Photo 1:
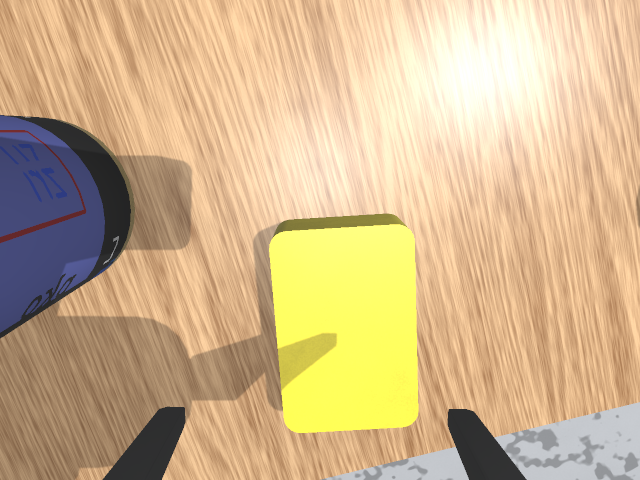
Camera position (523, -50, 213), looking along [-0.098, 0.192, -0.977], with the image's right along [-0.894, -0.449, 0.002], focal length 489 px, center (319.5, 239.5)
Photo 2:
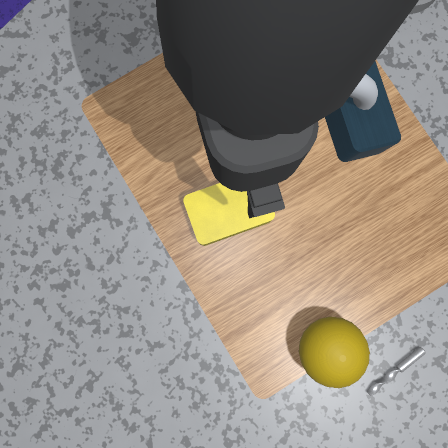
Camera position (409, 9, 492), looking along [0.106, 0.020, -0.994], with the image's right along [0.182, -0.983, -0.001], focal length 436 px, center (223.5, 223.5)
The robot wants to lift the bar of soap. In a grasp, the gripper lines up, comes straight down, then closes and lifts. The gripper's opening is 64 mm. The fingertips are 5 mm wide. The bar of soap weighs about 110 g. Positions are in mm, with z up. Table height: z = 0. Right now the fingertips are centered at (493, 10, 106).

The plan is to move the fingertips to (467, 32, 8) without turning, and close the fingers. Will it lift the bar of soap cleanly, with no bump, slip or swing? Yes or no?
Yes

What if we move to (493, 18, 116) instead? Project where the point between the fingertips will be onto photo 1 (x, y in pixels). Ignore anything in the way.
(301, 467)

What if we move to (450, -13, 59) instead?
(462, 331)

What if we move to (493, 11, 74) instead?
(315, 358)

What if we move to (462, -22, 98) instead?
(482, 343)
